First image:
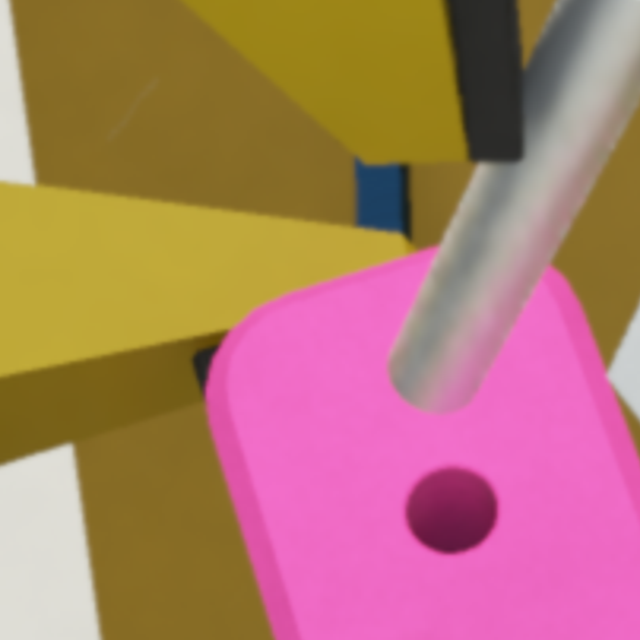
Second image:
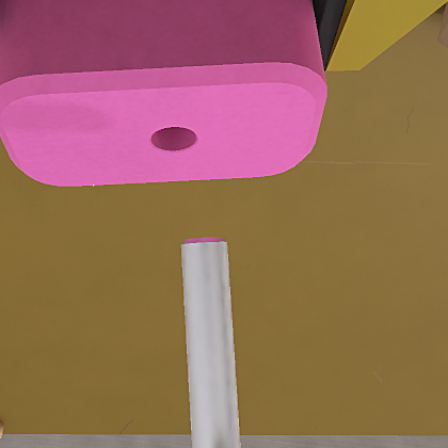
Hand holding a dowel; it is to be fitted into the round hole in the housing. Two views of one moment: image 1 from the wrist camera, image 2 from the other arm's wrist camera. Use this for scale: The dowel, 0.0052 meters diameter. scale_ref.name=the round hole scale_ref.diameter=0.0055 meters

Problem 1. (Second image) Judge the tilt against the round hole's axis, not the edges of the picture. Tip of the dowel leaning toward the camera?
Yes
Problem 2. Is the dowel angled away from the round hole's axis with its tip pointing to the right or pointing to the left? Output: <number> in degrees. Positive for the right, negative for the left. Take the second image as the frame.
0
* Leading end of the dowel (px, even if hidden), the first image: (431, 377)
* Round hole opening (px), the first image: (451, 509)
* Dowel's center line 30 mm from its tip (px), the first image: (607, 35)
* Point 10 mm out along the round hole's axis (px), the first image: (436, 447)
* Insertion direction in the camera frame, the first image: [0.00, 0.35, 0.94]
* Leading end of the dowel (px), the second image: (203, 238)
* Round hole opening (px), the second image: (173, 140)
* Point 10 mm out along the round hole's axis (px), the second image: (177, 214)
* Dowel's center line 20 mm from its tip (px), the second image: (214, 422)
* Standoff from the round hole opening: 13 mm
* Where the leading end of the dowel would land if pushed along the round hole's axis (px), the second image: (197, 142)
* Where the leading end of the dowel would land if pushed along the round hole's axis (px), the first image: (450, 462)
